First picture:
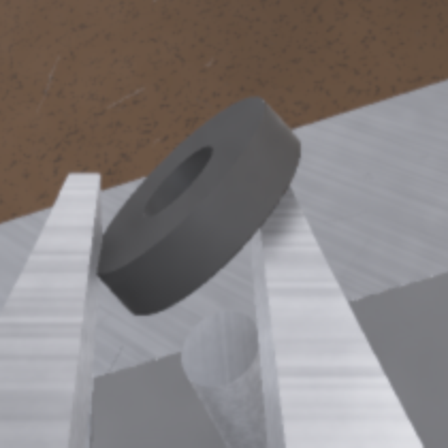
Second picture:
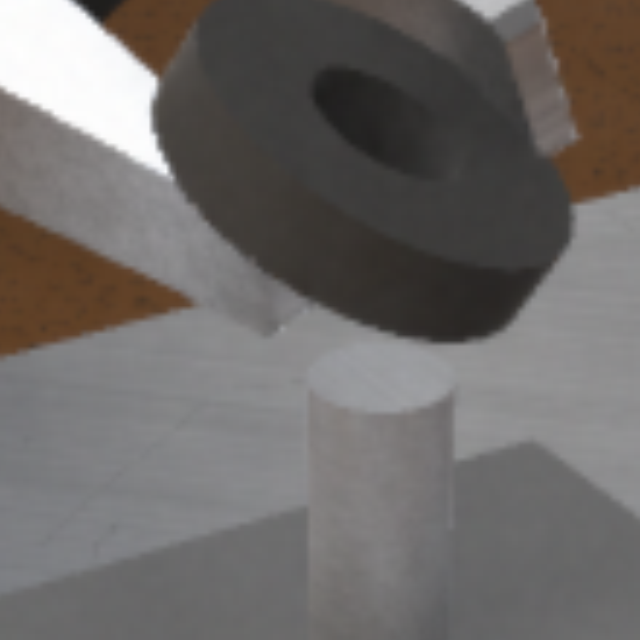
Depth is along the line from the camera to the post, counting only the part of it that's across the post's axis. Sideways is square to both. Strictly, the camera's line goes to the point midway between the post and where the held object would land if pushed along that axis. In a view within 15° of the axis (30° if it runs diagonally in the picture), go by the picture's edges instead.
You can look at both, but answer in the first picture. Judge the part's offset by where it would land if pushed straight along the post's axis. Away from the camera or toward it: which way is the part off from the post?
away
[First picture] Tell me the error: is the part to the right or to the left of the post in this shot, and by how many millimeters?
To the right, 6 millimeters
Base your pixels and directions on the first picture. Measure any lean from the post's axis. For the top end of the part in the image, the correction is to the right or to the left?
right
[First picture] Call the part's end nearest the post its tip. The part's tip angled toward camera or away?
toward
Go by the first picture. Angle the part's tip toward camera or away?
away
